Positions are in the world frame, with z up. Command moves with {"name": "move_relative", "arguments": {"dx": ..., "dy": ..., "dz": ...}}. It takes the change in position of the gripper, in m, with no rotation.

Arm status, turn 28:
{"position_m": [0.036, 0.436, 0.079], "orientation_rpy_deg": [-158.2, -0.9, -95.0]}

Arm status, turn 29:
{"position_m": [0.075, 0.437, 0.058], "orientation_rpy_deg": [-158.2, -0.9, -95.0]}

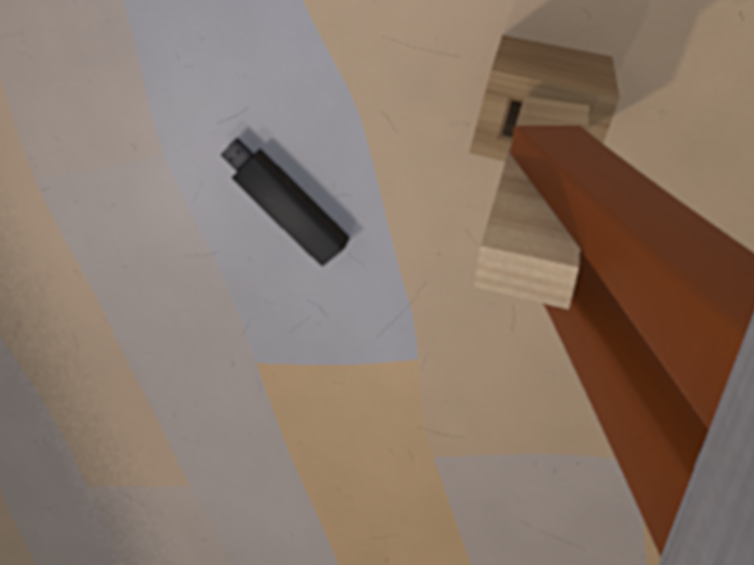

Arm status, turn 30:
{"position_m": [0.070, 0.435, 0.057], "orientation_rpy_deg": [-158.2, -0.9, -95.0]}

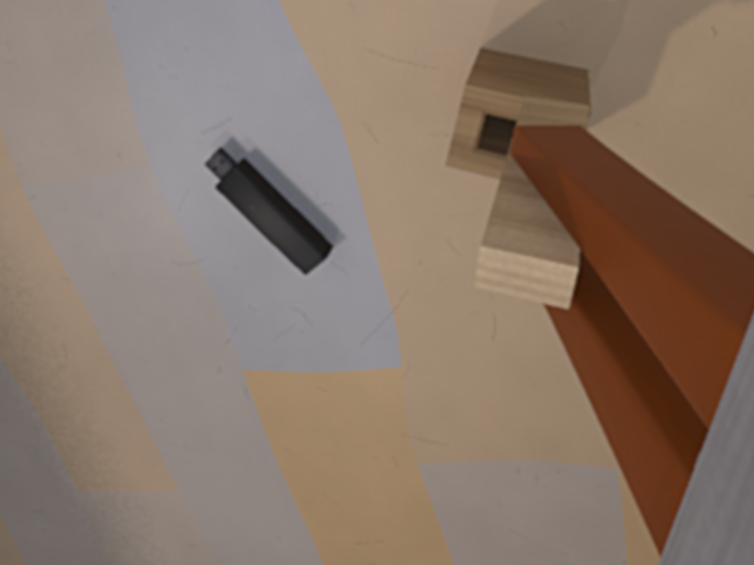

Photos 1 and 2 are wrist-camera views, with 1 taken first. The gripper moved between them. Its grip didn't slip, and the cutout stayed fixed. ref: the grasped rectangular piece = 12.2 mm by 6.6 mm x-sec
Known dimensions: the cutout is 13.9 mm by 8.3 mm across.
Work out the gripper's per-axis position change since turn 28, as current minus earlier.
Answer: [0.034, -0.001, -0.022]
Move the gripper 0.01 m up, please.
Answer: {"name": "move_relative", "arguments": {"dx": 0.000, "dy": 0.000, "dz": 0.010}}
